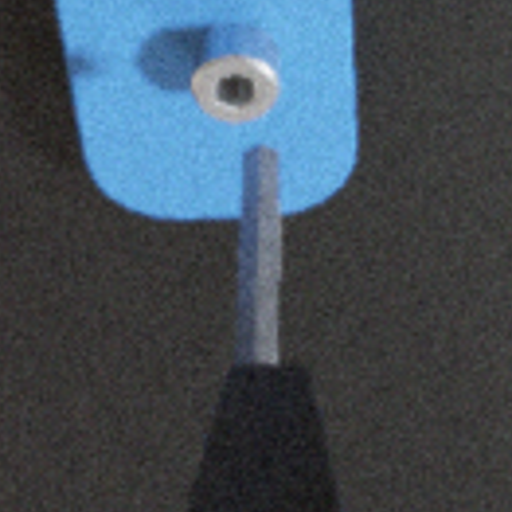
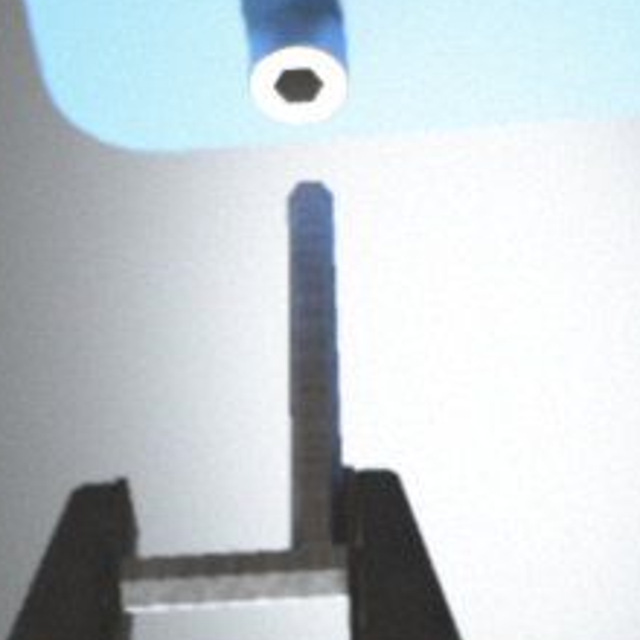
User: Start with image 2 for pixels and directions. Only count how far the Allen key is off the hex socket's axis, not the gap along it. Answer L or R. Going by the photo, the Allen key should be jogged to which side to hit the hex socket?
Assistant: L
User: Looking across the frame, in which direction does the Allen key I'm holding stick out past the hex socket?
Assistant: To the right.
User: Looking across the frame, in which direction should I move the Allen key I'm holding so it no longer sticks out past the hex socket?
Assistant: To the left.
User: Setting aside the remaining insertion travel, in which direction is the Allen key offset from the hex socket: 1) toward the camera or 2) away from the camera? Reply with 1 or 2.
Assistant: 2
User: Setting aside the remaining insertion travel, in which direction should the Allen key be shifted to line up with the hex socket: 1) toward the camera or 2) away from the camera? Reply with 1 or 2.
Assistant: 1
